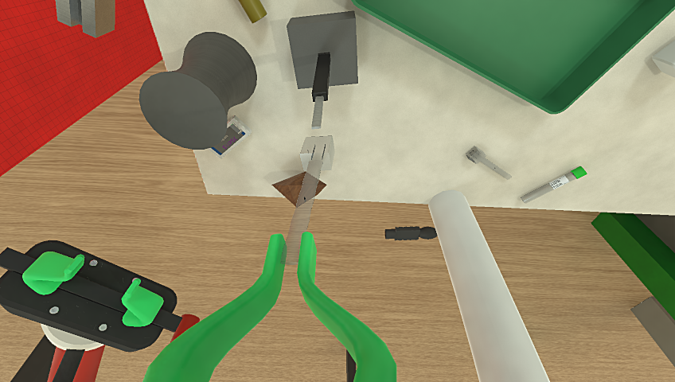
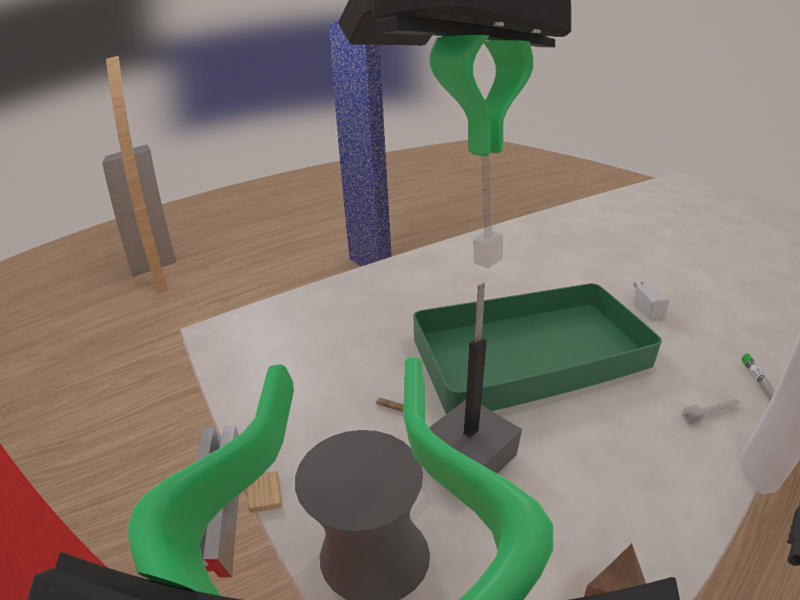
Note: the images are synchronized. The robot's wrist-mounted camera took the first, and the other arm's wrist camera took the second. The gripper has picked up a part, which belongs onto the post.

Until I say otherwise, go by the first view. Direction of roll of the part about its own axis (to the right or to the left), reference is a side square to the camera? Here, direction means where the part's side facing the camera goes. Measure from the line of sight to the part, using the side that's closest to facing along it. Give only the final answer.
Left

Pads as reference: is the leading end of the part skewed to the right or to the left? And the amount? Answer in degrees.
Right, 6°

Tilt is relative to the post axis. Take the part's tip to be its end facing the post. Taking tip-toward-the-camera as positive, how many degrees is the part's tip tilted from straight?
2 degrees

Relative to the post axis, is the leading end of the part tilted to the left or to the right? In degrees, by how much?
Right, 6°

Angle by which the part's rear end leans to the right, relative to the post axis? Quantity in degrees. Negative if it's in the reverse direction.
-6

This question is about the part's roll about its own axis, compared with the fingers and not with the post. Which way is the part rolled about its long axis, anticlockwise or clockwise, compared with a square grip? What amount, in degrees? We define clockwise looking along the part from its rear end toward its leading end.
0°

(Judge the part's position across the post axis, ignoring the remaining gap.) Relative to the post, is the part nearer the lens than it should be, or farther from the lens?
Farther

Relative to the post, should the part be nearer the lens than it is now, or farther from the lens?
Nearer

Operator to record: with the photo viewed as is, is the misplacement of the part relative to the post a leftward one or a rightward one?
Rightward

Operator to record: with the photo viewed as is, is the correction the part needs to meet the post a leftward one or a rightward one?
Leftward

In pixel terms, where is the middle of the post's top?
(316, 127)

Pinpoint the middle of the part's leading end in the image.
(320, 144)

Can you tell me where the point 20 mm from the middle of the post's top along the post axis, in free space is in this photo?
(313, 146)

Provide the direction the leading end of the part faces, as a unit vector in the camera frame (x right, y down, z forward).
[0.12, -0.68, 0.73]

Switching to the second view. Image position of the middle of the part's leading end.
(488, 260)

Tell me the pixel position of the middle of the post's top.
(481, 283)

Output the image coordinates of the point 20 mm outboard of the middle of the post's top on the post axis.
(482, 253)

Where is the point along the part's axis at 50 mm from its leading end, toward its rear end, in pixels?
(486, 180)

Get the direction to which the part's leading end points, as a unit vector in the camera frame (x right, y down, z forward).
[0.12, 0.82, 0.56]

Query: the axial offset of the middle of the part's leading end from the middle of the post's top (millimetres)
15.1 mm

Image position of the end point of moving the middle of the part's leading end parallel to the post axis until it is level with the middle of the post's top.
(487, 283)

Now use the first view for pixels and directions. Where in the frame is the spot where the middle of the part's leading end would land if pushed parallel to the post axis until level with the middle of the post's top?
(321, 130)
